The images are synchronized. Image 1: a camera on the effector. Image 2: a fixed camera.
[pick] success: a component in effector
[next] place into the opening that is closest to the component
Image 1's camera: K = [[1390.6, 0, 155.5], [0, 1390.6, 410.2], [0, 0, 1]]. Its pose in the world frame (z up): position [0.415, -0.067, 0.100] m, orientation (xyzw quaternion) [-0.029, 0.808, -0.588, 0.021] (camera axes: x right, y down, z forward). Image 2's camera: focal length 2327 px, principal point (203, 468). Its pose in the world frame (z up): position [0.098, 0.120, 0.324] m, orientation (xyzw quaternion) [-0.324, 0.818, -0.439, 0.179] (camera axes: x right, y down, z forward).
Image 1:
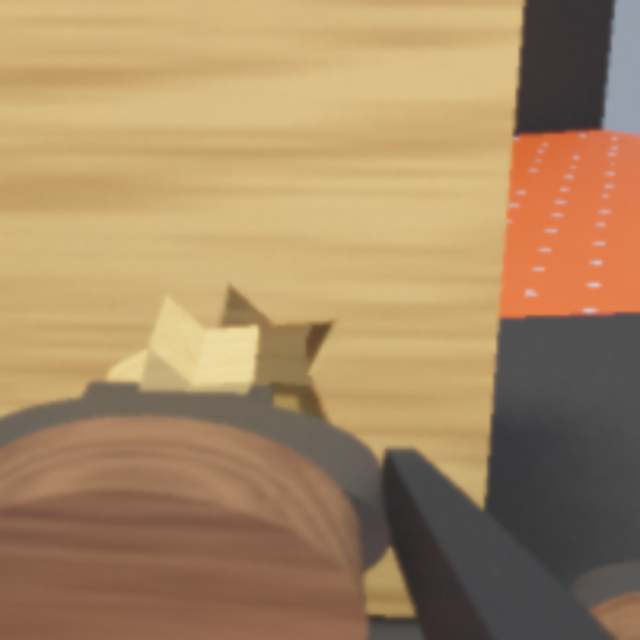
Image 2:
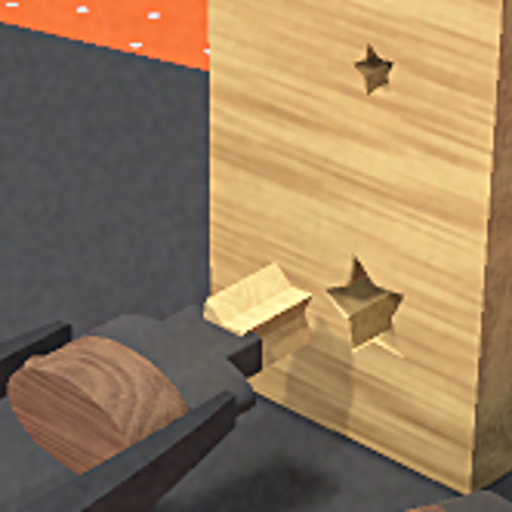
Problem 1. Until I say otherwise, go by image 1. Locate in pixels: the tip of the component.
(192, 368)
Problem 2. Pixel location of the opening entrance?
(257, 374)
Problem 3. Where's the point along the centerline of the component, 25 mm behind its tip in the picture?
(176, 433)
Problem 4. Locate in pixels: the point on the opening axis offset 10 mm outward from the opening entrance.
(255, 394)
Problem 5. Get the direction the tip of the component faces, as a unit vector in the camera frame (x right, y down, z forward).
[0.10, -0.34, 0.94]
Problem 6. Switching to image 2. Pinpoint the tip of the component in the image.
(287, 304)
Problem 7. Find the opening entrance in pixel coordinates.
(366, 310)
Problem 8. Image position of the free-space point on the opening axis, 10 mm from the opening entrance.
(339, 325)
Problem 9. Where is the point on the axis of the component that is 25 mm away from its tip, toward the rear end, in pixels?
(214, 344)
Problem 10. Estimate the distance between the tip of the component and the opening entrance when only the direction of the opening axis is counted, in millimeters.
19.6
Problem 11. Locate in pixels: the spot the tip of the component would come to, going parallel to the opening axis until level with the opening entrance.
(340, 275)
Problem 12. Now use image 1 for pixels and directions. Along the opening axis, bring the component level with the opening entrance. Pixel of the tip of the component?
(200, 332)
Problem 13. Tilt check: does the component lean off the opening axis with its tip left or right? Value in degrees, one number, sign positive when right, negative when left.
+0.7
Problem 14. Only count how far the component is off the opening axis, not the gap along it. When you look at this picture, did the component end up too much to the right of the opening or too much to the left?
left
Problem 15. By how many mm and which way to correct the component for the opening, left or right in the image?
9.3 mm right
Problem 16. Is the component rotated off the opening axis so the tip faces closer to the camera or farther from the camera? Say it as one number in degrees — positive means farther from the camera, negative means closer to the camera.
-2.1
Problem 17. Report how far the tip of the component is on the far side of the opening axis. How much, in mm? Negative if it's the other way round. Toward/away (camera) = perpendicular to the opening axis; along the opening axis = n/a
-5.4
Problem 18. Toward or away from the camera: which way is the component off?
Toward the camera
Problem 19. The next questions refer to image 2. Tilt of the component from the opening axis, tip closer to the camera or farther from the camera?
Closer
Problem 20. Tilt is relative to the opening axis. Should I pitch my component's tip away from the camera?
Yes.
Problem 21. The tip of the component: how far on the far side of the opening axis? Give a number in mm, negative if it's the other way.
+2.4
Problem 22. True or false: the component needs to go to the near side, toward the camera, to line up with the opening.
True
